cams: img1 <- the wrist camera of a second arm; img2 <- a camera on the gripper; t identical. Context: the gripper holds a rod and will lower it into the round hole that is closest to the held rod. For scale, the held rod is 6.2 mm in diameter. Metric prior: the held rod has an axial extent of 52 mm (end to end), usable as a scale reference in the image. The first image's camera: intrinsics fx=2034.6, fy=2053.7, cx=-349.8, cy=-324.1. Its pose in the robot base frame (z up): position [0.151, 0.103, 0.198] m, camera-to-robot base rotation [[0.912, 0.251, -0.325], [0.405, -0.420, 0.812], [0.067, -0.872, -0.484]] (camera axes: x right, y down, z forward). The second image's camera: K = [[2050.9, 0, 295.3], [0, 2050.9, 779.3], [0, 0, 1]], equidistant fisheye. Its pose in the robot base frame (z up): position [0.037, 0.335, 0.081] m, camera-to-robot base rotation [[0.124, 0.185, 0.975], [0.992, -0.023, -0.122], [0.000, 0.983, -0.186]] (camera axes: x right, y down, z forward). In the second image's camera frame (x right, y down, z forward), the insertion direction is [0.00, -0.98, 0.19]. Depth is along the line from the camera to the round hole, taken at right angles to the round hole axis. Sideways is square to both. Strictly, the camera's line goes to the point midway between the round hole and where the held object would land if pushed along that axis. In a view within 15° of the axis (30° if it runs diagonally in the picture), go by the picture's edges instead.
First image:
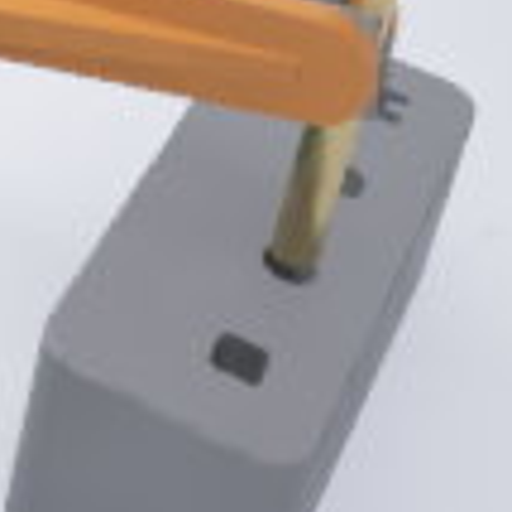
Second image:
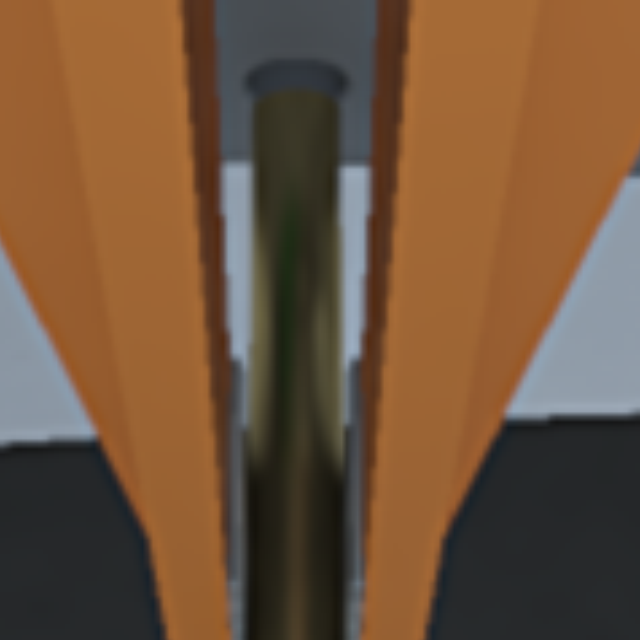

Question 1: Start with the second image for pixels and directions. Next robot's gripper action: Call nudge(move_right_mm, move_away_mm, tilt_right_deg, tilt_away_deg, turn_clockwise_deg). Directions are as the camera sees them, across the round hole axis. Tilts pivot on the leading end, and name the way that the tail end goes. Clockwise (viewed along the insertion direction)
nudge(0.0, 0.0, 0, 0, 0)

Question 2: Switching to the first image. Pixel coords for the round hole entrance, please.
(291, 263)

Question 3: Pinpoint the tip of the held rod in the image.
(294, 251)

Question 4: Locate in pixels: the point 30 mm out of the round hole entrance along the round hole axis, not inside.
(345, 82)

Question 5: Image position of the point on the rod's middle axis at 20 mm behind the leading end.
(329, 132)

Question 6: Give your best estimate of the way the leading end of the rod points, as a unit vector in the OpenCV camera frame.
[-0.06, 0.87, 0.48]

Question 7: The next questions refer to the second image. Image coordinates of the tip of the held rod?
(296, 111)

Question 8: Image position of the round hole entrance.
(296, 85)

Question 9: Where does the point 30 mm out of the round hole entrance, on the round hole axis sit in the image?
(296, 497)

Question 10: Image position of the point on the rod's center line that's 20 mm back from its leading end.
(296, 380)

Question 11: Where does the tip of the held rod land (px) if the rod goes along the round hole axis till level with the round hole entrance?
(296, 85)

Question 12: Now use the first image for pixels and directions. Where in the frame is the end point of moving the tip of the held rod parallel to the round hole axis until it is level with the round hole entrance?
(291, 263)
